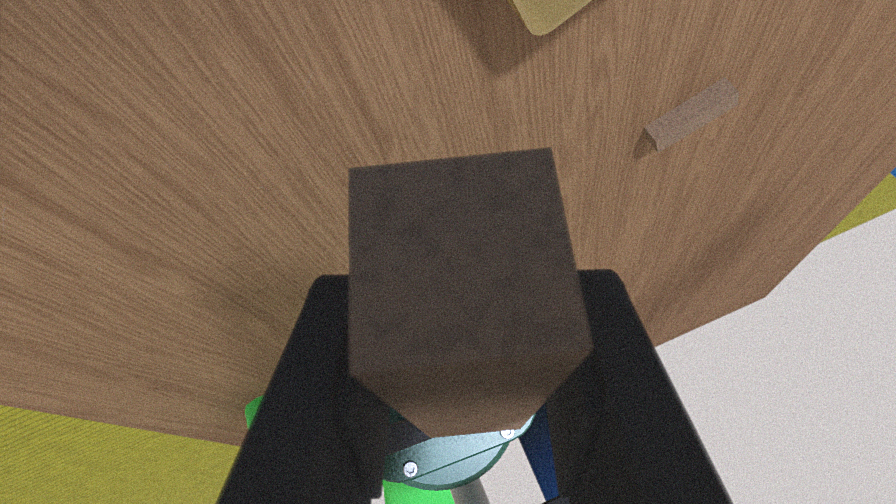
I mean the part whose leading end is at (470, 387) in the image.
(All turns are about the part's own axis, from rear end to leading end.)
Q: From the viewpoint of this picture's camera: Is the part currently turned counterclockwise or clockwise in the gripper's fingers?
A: counterclockwise
